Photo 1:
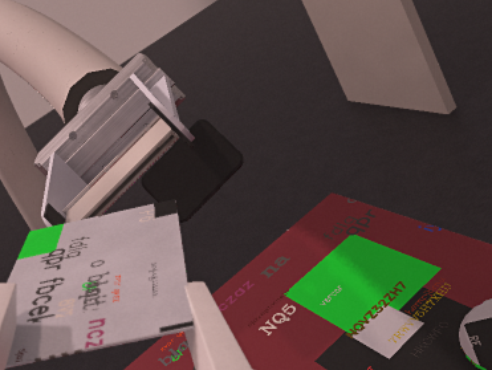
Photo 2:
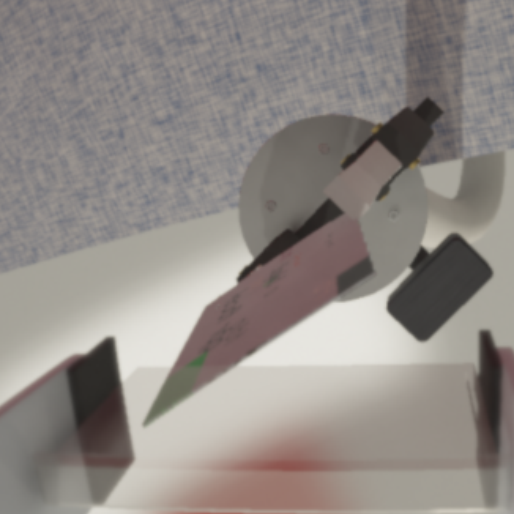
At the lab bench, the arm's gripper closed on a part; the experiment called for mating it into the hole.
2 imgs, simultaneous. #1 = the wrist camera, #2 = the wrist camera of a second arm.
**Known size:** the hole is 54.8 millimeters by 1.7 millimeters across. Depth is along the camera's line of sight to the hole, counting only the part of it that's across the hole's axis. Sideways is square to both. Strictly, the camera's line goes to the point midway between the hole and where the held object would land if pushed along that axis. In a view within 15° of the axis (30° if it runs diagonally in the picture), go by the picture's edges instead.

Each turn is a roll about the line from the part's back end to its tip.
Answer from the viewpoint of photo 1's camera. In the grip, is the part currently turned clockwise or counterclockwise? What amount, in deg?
Counterclockwise, 14 deg
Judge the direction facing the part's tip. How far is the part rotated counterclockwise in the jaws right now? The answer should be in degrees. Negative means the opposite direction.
-14
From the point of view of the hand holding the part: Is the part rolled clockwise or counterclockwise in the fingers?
Counterclockwise
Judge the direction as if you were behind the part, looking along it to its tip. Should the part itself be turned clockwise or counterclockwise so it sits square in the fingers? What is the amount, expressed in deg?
Clockwise, 14 deg
